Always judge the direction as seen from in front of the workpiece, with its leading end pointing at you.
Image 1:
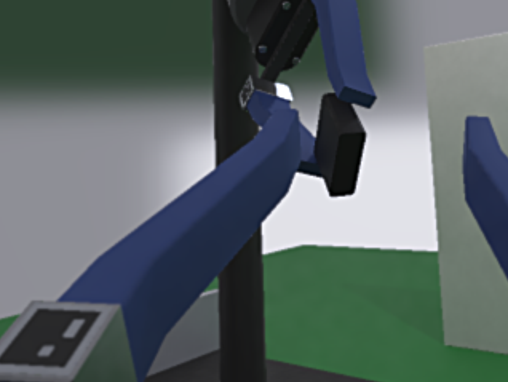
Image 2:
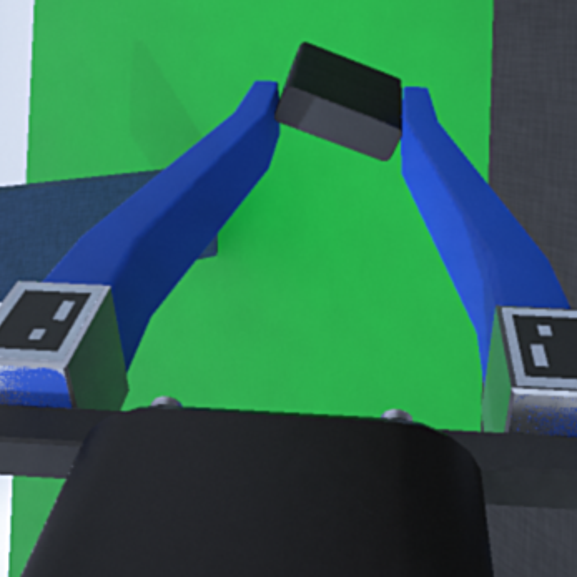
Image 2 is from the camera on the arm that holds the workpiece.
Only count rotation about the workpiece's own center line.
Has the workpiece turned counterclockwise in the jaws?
yes
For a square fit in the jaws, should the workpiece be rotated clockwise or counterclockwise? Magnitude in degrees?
clockwise, 21.2 degrees
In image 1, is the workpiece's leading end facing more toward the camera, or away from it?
toward
